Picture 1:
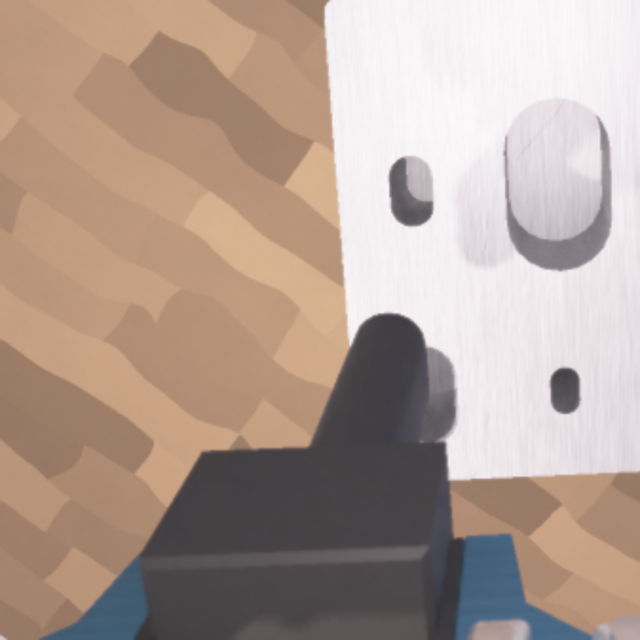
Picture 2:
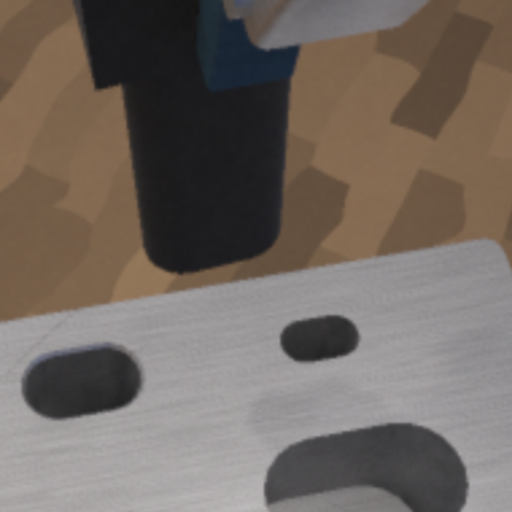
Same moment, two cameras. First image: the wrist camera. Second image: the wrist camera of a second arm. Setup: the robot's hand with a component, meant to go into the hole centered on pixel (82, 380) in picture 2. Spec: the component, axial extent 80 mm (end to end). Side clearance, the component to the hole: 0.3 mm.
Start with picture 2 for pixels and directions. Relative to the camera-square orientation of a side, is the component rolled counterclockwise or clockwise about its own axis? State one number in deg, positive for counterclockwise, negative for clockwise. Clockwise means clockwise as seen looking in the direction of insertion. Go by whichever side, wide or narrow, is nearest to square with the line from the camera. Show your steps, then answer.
Across its tip, its midline runs from x=144, y=248 to x=278, y=215
Square to the camera, that would run from x=142, y=236 to x=280, y=227
So it's rolled about 12° counterclockwise
Answer: 12
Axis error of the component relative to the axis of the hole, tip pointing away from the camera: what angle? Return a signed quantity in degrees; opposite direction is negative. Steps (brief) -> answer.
If it were straight, the component would be seen about 37° from end-on
It's seen about 36° from end-on
Its tail end leans 37 - 36 = 1° toward the camera, so its tip points away from the camera
Answer: 1
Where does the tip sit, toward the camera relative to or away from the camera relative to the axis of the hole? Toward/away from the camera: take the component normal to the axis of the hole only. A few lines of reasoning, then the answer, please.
Picture 2: tip at x=211, y=232, hole at x=82, y=380
Picture 1: tip at x=391, y=368, hole at x=424, y=396
Let g be the gap along the axis, d the offset away from picture 2's camera, and s the offset to the right in picture 2
s ≈ 22.4 mm
In picture 2 it looks 24.6 mm out along the axis: 0.48 g + 0.87 d - 0.09 s = 24.6
In picture 1 it looks -7.6 mm across the axis (right is positive): -1.0 d - 0.04 s = -7.6
Solving: g = 43.3 mm, d = 6.7 mm
Answer: Away
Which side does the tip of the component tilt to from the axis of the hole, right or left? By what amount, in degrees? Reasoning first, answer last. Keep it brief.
Tip at x=211, y=232
30 mm back along its center line: x=207, y=107
If it were straight, that would be at x=231, y=104
The difference has a component of 23.9 px left
At about 6.88 px/mm, that's 23.9 / 6.88 = 3.5 mm
Its tail end leans asin(3.5 / 30) = 7° that way, so its tip points right
Answer: Right, 7 deg
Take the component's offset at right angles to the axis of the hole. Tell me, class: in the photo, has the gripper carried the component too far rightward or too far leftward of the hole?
It has carried it too far rightward.
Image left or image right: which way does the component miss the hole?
Image right
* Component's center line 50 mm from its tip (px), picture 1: x=344, y=522
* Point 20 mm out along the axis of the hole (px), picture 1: x=414, y=430
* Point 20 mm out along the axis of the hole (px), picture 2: x=81, y=329
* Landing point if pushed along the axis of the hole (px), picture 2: x=191, y=359
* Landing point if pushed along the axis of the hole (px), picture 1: x=416, y=305
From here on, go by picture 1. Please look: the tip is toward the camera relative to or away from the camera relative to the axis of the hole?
Toward
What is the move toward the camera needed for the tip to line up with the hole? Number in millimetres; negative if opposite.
-21.7
